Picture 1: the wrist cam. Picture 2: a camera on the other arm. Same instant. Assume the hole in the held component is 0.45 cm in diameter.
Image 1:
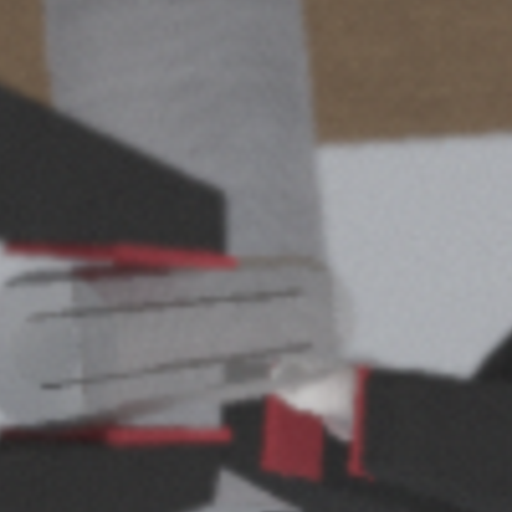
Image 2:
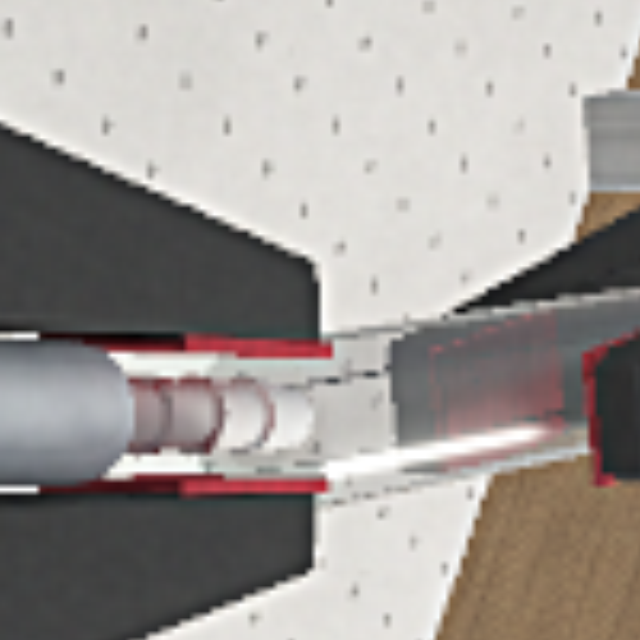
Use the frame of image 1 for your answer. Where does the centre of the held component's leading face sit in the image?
x=295, y=321

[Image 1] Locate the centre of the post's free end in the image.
x=292, y=377

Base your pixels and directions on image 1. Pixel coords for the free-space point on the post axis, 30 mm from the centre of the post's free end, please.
x=161, y=336

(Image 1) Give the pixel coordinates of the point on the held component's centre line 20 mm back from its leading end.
x=174, y=335

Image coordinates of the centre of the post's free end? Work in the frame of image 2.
x=286, y=416

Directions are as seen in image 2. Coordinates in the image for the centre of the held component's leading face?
x=255, y=432

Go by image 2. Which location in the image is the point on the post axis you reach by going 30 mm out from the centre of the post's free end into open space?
x=538, y=421

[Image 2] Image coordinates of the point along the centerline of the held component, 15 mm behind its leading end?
x=423, y=402

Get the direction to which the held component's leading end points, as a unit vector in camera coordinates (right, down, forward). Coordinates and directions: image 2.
[-0.57, 0.12, -0.82]

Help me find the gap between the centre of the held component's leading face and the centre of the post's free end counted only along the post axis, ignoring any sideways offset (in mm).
3.3

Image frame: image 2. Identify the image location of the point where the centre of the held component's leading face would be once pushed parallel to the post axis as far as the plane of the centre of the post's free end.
x=223, y=432

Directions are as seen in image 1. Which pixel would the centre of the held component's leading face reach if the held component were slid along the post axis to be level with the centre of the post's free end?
x=307, y=325

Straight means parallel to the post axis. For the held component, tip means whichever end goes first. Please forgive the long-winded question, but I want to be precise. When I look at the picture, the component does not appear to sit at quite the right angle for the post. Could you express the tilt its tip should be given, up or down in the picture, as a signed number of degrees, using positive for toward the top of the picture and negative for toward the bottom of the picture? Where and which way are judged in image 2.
+6.8°

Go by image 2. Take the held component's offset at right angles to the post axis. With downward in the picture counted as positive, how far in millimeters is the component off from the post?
+0.8 mm

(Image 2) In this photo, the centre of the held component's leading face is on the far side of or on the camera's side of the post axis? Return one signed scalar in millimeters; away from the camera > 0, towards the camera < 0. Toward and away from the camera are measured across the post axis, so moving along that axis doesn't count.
+3.8

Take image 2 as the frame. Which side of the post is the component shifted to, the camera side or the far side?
The far side, 3.8 mm.

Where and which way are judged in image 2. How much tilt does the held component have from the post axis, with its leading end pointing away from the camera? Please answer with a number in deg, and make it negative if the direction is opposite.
+9.0

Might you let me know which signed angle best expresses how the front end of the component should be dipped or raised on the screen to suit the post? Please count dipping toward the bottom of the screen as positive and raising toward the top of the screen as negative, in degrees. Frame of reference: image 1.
+10.5°

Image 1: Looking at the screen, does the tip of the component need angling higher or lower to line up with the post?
Lower

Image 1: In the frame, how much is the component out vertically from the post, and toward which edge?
3.9 mm, toward the top edge

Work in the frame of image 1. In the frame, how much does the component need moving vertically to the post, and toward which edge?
3.9 mm, toward the bottom edge
